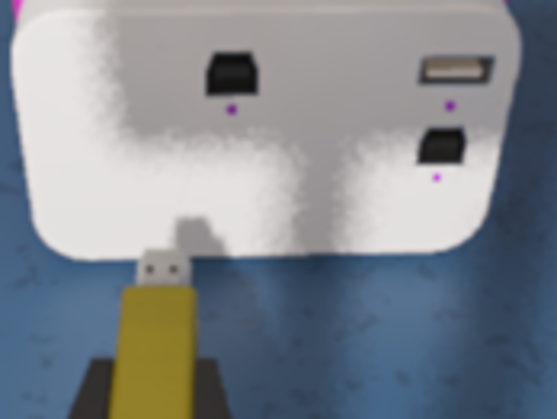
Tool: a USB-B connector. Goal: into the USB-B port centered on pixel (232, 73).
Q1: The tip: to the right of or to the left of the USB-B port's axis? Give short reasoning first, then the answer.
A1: Tip at [164, 265], USB-B port at [232, 73]
Gap along the axis ≈ 38.7 mm
Pushed straight in, it lands at [162, 132]
Its miss has a component of 73.6 px to the left
Scale that way ≈ 5.61 px/mm
Offset = 73.6 / 5.61 = 13.1 mm
Answer: Left

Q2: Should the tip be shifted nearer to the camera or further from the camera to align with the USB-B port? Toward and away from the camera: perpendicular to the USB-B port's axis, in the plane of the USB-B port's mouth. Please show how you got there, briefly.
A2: Tip at [164, 265], USB-B port at [232, 73]
Gap along the axis ≈ 38.7 mm
Pushed straight in, it lands at [162, 132]
Its miss has a component of 54.0 px further from the camera
Scale that way ≈ 5.03 px/mm
Offset = 54.0 / 5.03 = 10.7 mm
Answer: Nearer
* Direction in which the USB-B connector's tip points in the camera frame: [0.00, -0.71, 0.71]
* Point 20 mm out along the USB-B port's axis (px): [239, 135]
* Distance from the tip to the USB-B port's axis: 17.0 mm
